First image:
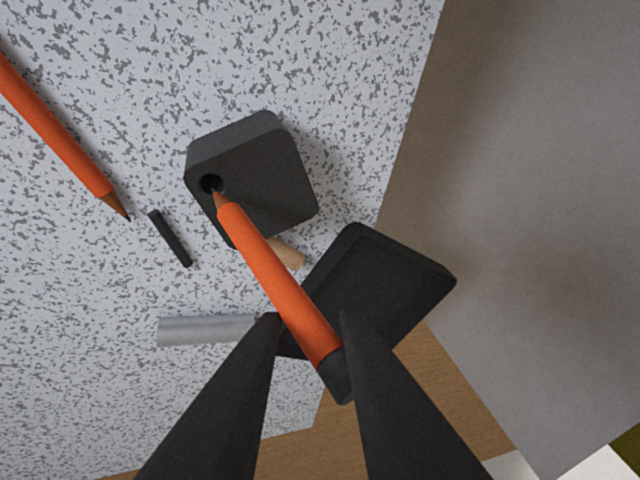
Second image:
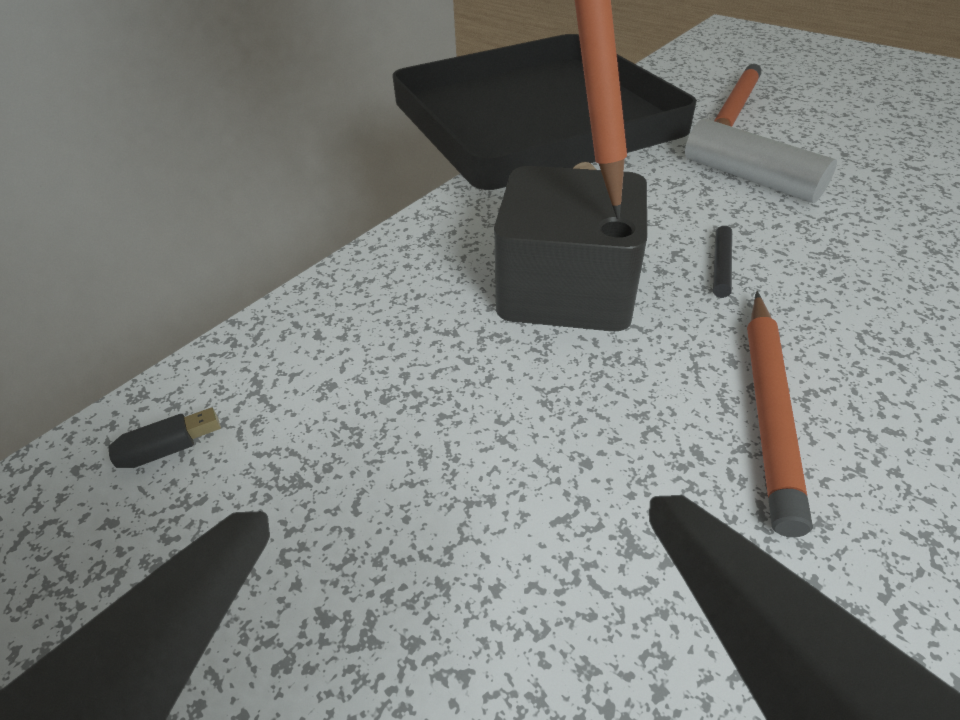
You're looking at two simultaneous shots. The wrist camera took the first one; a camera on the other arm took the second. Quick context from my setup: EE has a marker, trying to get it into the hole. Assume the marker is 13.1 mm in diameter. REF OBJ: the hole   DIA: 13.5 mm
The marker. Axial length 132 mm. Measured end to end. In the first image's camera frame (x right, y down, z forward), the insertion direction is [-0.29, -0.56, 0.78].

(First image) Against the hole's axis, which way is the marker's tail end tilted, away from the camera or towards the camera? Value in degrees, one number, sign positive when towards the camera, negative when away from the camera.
-5.0

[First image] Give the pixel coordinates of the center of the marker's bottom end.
(212, 188)

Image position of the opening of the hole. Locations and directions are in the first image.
(212, 185)

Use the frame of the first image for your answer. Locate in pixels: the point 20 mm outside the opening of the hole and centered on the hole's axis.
(212, 201)

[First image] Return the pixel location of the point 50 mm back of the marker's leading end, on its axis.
(248, 239)

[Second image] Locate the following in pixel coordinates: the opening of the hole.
(616, 227)

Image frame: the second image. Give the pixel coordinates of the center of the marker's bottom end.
(618, 218)

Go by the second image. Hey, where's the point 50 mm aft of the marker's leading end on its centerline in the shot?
(604, 99)

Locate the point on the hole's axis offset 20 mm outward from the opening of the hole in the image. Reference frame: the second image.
(622, 186)

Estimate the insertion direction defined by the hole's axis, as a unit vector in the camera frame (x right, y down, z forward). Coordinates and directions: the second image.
[0.03, 0.70, 0.71]

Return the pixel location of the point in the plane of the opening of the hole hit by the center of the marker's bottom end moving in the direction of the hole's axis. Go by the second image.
(616, 227)

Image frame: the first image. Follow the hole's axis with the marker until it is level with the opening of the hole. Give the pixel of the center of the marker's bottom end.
(212, 185)
